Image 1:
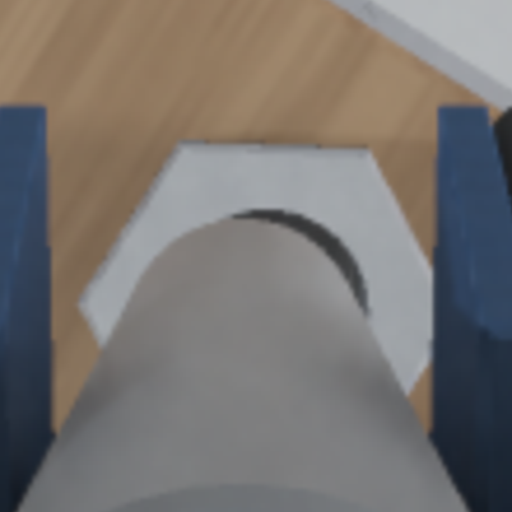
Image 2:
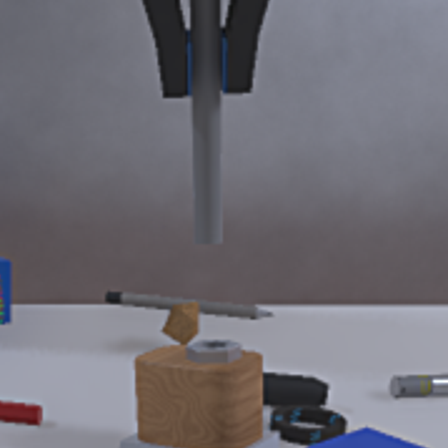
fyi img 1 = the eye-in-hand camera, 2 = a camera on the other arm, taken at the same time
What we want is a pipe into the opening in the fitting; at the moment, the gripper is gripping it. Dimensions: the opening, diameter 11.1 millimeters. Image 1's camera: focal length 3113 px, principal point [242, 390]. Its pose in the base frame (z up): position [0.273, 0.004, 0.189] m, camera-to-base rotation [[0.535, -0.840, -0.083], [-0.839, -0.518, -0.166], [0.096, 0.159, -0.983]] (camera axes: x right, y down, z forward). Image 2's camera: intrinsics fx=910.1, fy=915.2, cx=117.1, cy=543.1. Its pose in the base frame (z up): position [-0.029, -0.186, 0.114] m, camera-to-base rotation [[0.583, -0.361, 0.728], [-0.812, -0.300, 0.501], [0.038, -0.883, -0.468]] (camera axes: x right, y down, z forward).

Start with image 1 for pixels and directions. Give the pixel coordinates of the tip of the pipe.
[242, 336]
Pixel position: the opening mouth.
[267, 311]
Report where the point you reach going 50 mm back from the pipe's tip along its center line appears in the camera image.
[242, 487]
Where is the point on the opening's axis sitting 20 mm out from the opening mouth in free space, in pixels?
[270, 341]
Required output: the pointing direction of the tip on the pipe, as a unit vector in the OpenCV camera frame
[0.00, -0.10, 1.00]
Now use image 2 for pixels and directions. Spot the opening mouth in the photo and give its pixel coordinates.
[213, 344]
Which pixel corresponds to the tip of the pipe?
[208, 242]
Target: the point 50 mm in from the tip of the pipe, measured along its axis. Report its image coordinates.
[206, 85]
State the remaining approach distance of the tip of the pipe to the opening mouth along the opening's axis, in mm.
35.8 mm
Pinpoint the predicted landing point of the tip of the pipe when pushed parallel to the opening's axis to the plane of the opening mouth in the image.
[209, 344]
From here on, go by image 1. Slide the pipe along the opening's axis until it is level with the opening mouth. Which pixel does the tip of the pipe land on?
[242, 283]
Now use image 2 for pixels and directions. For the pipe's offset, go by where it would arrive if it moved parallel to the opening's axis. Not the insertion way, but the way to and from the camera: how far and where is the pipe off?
1.5 mm too far from the camera
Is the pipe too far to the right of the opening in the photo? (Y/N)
N
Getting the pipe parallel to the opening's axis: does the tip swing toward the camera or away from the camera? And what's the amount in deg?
0°
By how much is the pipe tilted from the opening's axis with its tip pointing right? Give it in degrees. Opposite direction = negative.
0
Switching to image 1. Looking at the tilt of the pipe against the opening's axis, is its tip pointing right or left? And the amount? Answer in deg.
0°
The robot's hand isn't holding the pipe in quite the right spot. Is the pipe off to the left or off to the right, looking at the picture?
It's off to the left.
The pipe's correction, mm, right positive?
1.4 mm
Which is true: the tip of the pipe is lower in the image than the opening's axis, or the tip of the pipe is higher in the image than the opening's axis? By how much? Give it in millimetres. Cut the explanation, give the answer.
higher, 1.5 mm
